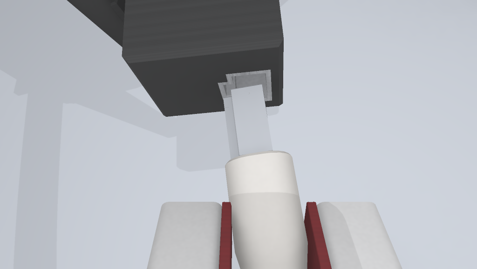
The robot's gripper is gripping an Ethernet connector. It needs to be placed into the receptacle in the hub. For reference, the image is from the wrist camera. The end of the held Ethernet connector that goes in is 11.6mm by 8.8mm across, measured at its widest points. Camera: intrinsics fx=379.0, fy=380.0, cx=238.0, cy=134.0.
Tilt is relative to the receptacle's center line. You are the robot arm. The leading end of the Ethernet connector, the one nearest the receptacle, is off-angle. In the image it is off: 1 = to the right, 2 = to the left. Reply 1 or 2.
2
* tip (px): (249, 97)
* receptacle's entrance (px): (250, 88)
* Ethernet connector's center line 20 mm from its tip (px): (262, 185)
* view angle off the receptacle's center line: 62°
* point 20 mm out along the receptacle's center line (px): (257, 173)
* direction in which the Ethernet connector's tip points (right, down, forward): [-0.12, -0.93, 0.35]
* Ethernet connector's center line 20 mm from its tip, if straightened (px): (255, 185)
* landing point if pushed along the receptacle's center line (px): (248, 87)
